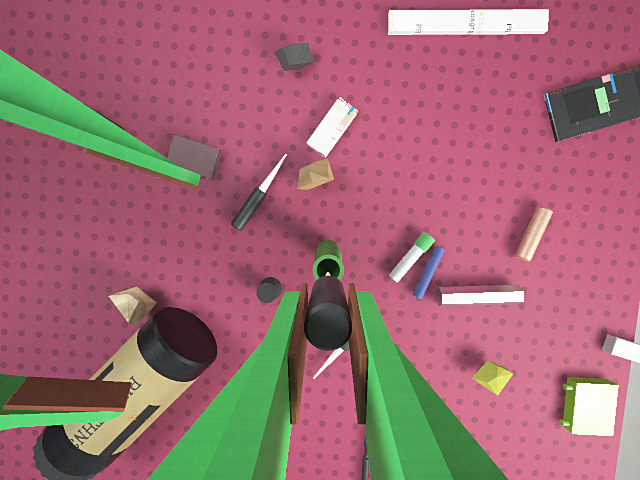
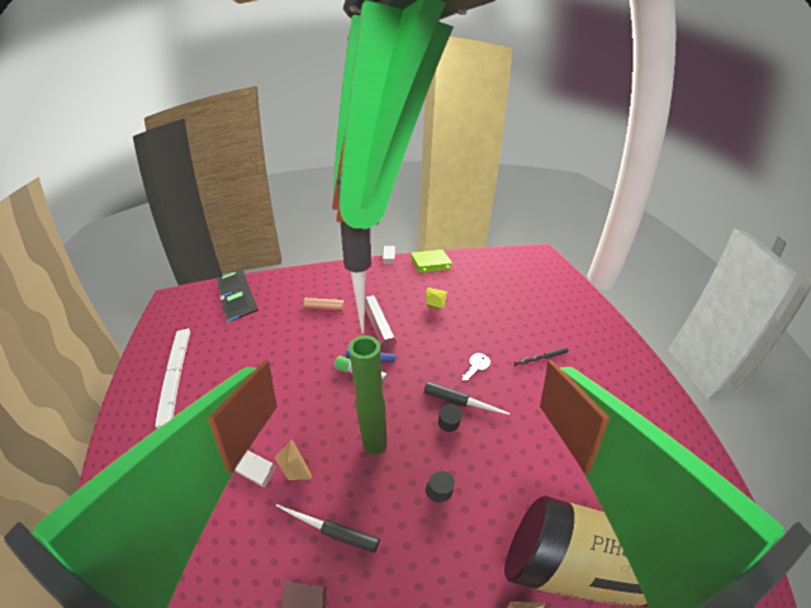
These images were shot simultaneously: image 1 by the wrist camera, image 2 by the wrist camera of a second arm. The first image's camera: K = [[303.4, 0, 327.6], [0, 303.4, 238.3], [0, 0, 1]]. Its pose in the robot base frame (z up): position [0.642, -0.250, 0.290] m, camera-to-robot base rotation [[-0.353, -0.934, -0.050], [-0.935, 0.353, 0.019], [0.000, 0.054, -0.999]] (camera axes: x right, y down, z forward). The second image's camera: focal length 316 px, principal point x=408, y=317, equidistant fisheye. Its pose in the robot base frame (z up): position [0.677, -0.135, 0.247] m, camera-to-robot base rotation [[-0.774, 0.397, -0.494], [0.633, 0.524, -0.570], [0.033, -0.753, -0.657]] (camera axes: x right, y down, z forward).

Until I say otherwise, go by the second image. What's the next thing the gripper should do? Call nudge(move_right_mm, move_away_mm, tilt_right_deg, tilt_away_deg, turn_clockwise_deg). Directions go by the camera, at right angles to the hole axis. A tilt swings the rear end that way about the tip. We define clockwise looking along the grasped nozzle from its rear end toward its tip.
nudge(0.0, 0.2, 0, 0, 0)
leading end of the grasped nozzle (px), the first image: x=328, y=273
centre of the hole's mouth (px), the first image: x=328, y=270
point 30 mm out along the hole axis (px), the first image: x=328, y=280
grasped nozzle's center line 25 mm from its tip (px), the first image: x=328, y=282
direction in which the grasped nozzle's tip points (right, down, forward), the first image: [0.00, -0.05, 1.00]
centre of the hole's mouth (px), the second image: x=364, y=346
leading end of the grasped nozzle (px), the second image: x=363, y=332
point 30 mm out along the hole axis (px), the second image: x=360, y=304
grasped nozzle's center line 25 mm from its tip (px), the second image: x=359, y=294
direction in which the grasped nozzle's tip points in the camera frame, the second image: [-0.03, 0.75, 0.66]
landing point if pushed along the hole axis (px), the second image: x=364, y=347
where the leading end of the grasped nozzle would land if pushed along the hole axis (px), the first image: x=328, y=270
